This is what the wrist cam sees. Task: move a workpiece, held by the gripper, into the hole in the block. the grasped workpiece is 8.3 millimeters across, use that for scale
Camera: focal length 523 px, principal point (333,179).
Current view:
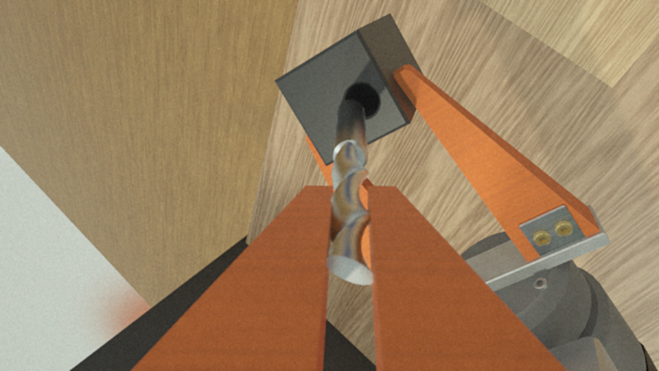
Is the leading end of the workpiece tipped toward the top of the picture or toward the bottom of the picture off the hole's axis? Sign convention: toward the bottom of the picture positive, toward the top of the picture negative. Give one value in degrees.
-1.4
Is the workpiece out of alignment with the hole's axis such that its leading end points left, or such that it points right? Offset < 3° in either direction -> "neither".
Left
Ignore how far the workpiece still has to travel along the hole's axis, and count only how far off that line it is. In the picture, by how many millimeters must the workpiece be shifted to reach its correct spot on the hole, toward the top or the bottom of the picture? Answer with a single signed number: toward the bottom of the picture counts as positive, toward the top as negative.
-3.1 mm
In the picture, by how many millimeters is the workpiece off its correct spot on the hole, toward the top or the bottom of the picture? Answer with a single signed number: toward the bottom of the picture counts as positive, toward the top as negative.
+3.1 mm
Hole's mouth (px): (361,101)
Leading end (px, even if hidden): (350,112)
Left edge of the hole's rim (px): (344,100)
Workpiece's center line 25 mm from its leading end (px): (350,138)
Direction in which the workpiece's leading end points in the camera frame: [0.03, -0.39, 0.92]
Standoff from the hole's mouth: 2.1 mm
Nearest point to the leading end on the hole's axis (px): (360,102)
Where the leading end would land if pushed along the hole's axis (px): (352,110)
